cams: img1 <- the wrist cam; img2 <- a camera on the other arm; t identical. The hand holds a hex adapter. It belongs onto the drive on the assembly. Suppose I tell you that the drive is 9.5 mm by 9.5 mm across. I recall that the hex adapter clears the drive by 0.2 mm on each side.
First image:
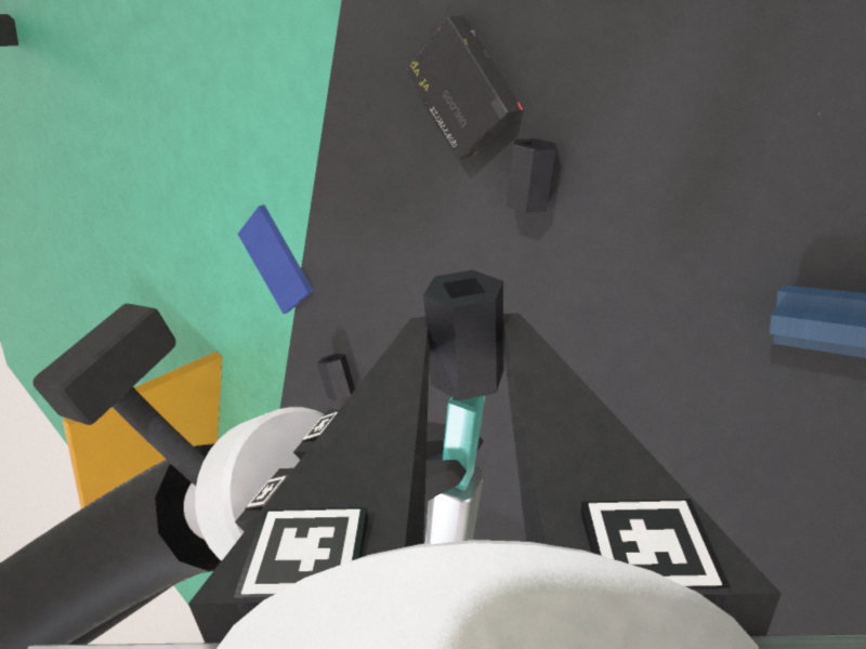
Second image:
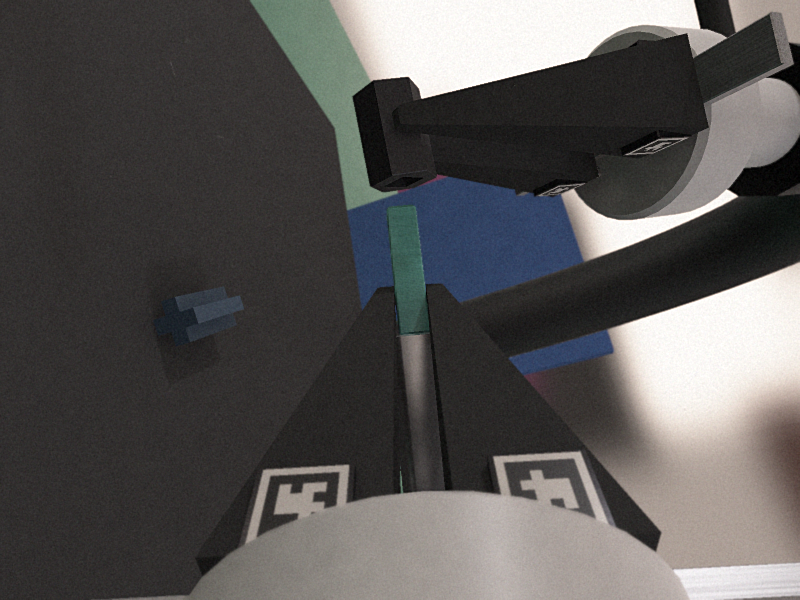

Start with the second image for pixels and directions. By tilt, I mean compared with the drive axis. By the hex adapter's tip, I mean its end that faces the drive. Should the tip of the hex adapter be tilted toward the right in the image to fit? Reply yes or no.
no
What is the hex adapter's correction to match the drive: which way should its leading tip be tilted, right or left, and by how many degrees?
Left, 4.7 degrees
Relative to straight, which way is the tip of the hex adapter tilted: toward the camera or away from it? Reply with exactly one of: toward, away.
away
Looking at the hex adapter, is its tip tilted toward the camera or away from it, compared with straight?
away
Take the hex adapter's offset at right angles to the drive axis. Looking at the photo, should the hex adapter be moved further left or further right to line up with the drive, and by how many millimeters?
Further left, 2.2 mm
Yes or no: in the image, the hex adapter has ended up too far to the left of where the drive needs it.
No
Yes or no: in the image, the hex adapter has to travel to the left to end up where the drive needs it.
Yes
